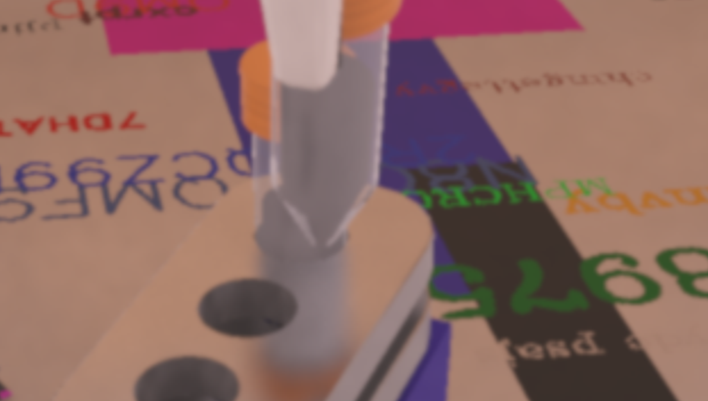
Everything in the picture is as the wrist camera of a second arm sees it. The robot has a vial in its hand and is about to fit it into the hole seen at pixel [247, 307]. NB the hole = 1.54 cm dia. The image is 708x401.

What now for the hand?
Tilt the vial's back end 15.6 degrees away from the viewer, pivoting on its tip. Shift the vial 11 mm to the left and 4 mm away from the viewer. Then push it straight in.

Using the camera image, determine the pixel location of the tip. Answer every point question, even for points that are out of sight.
[322, 237]

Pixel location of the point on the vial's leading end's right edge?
[334, 237]

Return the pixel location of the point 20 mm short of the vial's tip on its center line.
[325, 143]

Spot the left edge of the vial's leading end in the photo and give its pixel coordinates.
[309, 237]

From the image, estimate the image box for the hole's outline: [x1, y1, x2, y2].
[197, 278, 297, 338]

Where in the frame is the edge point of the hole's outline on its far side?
[247, 278]

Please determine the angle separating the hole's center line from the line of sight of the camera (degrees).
53.6

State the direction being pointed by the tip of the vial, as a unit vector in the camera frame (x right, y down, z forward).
[0.00, 0.65, 0.76]

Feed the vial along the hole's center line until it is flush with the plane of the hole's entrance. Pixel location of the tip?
[322, 321]

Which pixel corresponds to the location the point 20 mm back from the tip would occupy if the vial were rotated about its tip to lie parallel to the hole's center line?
[321, 118]
